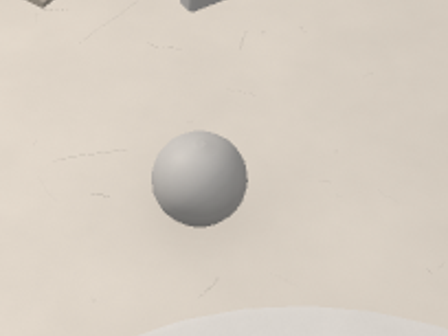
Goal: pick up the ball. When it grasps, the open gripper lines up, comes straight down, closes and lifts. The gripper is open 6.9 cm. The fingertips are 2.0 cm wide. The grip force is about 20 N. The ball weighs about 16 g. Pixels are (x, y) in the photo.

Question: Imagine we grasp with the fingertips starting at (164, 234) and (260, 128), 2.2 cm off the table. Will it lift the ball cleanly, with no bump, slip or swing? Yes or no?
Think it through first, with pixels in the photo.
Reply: Way in: clear.
The fingers overlap it by 1.5 cm from their tips.
Width at the pads: 3.5 cm
Once gripped, the pads press on it about 10° from head-on.
Weight: about 16 g
Center of mass: (199, 178), 0.7 cm horizontally from the middle of where it's gripped
The pads can hold that.
Answer: Yes
